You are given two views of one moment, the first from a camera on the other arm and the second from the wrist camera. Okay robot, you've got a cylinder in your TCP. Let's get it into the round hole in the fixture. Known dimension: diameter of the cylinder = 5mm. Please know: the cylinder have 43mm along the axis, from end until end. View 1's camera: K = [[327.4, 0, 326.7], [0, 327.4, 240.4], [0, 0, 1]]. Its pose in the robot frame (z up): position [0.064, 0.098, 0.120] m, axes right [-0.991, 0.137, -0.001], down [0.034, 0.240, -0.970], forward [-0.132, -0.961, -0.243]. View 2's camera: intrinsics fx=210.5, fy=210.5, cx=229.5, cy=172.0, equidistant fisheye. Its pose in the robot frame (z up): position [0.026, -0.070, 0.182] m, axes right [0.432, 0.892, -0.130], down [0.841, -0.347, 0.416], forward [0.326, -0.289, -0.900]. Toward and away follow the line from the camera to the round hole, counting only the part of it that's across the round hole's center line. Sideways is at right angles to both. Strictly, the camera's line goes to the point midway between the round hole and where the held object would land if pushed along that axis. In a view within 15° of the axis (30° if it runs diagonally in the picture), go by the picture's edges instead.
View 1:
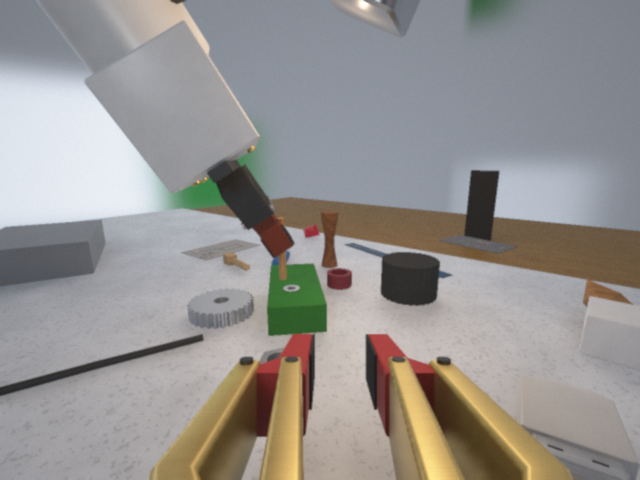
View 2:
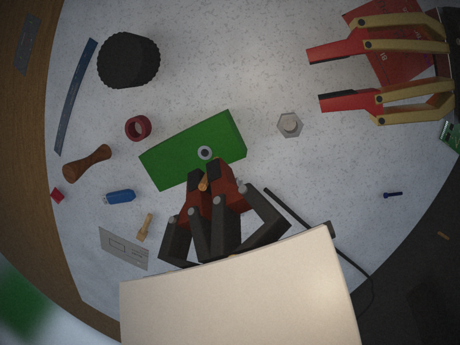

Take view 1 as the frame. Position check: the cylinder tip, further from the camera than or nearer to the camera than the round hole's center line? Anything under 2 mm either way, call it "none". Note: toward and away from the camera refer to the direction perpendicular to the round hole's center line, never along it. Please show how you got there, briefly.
View 1: tip at (283, 278), round hole at (291, 288)
View 2: tip at (216, 159), round hole at (204, 152)
Let g be the gap along the axis, d the offset away from view 1's camera, and s the offset to the right in view 1
s ≈ -5.9 mm
In view 1 it looks 6.7 mm out along the axis: 0.93 g + 0.38 d = 6.7
In view 2 it looks -1.0 mm out along the axis: 0.41 g + 0.8 d - 0.44 s = -1.0
Solving: g = 11.4 mm, d = -10.4 mm
So: Nearer

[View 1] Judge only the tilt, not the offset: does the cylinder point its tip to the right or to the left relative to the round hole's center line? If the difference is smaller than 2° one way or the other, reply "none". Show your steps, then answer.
Tip at (283, 278)
30 mm back along its center line: (281, 237)
If it were straight, that would be at (281, 237)
The difference has a component of 0.0 px to the right
At about 1.48 px/mm, that's 0.0 / 1.48 = 0.0 mm
Its rear end leans asin(0.0 / 30) = 0° that way
So: none

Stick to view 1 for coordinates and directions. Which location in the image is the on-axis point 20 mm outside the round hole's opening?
(290, 262)

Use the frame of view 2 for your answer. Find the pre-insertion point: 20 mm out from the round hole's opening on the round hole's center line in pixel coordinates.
(198, 162)

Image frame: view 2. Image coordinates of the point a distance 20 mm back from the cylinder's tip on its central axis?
(210, 170)

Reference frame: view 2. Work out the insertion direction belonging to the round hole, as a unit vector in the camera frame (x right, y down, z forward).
[0.13, -0.42, 0.90]

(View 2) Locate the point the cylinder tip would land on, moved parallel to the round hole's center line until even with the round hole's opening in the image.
(219, 154)

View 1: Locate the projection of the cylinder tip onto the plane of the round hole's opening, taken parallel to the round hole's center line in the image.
(283, 294)
